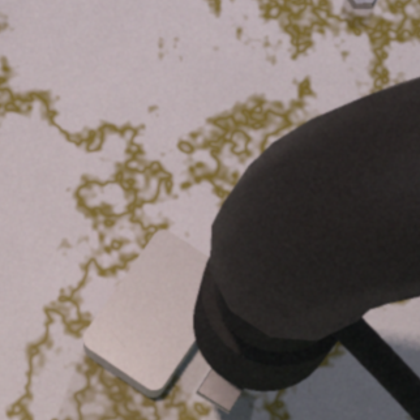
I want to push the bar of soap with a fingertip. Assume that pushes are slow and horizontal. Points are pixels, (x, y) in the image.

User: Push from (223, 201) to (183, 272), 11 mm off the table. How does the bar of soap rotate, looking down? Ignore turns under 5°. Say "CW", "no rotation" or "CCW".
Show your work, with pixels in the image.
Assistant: In the image, it goes mostly down.
The center of mass is at (158, 313).
The push's line passes through the center of mass.
Pushing down, through the center of mass, slides it with almost no turn.
Answer: no rotation
